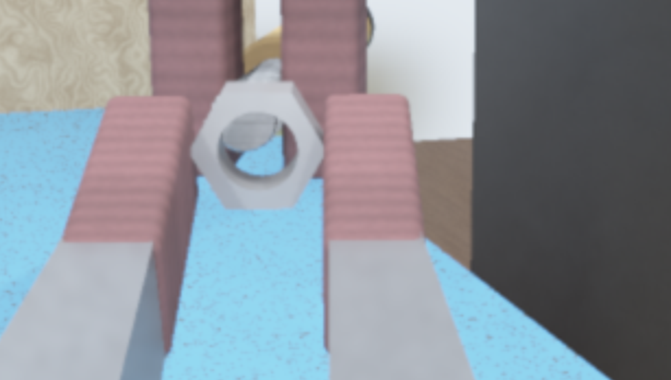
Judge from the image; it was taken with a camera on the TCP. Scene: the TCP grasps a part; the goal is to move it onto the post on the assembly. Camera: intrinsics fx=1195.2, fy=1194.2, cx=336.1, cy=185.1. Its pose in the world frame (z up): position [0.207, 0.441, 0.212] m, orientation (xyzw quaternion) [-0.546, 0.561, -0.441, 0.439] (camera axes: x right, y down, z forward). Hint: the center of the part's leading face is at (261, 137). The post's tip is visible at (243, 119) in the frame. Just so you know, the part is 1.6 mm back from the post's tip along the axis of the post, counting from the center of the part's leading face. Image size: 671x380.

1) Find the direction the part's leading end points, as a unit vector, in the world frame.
[1.00, -0.02, 0.03]
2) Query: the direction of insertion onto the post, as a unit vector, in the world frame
[0.99, -0.12, 0.00]
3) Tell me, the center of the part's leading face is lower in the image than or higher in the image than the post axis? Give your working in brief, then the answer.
Leading end at (261, 137), post at (243, 119)
Gap along the axis ≈ 1.6 mm
Pushed straight on, it lands at (263, 135)
Its miss has a component of 15.7 px down in the image
Scale that way ≈ 8.65 px/mm
Offset = 15.7 / 8.65 = 1.8 mm
Answer: Lower
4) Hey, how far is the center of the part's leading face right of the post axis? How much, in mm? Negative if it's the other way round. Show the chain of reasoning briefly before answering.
Leading end at (261, 137), post at (243, 119)
Gap along the axis ≈ 1.6 mm
Pushed straight on, it lands at (263, 135)
Its miss has a component of 20.0 px right
Scale that way ≈ 8.68 px/mm
Offset = 20.0 / 8.68 = 2.3 mm
Answer: +2.3
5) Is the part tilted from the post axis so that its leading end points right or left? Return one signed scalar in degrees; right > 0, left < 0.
-6
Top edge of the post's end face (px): (242, 85)
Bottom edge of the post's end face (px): (244, 152)
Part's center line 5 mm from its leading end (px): (258, 147)
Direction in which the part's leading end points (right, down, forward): [0.00, -0.26, 0.97]
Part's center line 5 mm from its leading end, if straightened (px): (253, 146)
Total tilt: 6 degrees
